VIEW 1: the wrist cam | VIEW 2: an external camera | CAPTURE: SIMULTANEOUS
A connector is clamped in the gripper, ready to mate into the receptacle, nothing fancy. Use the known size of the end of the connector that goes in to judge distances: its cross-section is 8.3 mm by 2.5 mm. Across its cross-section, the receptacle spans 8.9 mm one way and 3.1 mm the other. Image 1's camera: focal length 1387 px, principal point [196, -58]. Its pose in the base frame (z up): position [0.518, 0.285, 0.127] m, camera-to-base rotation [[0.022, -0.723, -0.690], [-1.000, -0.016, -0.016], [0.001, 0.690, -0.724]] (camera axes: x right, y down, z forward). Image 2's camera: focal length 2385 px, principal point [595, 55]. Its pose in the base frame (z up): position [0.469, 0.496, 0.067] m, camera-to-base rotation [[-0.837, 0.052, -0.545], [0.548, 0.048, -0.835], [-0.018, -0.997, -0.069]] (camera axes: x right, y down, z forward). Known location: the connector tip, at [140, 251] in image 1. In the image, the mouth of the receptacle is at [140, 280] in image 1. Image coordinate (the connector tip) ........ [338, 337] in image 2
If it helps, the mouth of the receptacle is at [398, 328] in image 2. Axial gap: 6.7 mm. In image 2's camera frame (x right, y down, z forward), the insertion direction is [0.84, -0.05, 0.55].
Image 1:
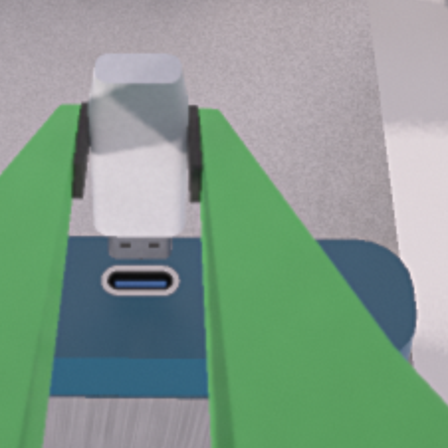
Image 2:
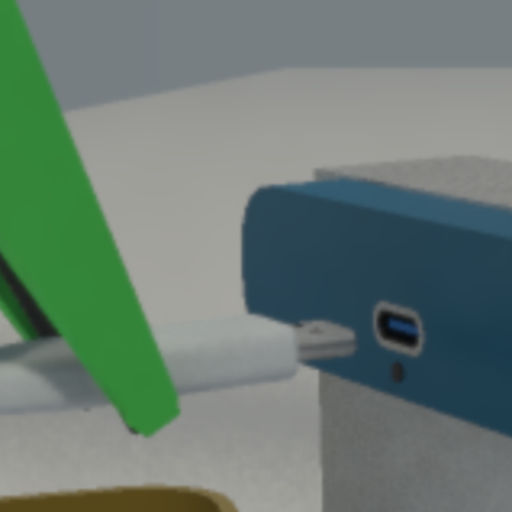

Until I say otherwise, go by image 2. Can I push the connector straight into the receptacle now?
Yes. It's lined up and straight, so slide it straight in.
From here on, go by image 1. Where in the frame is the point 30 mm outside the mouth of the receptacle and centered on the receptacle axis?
[139, 140]
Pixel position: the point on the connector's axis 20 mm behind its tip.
[139, 157]
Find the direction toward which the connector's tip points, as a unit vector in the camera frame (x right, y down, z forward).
[-0.02, 0.72, 0.69]
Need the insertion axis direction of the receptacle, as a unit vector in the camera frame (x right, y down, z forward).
[-0.02, 0.72, 0.69]
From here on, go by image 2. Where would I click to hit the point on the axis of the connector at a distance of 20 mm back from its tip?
[147, 362]
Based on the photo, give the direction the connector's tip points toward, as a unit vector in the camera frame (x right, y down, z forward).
[0.84, -0.05, 0.55]
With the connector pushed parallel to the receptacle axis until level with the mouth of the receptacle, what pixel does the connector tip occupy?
[398, 329]
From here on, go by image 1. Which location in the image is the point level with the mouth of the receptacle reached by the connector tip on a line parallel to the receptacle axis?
[140, 280]
